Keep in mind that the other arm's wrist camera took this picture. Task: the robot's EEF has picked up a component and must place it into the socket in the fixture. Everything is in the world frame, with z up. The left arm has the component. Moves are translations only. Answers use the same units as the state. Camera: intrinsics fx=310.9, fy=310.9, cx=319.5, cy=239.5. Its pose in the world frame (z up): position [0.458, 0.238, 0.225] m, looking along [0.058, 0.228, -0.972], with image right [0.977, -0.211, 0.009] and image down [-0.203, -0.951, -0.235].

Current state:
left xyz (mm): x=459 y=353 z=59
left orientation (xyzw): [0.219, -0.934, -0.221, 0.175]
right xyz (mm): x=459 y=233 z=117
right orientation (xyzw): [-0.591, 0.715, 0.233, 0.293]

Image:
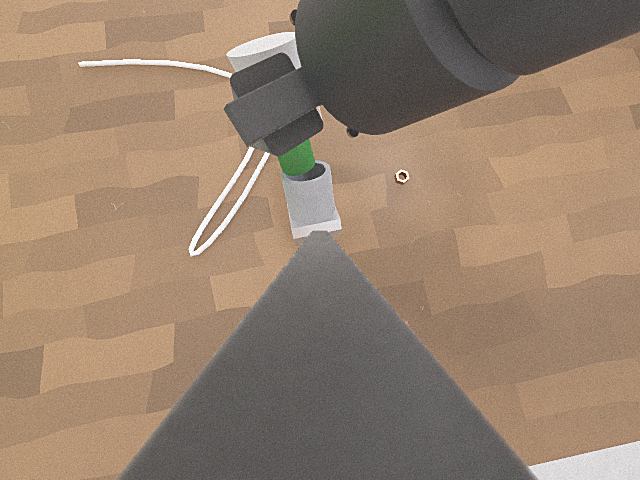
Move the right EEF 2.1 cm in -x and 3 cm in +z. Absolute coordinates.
x=438 y=233 z=147
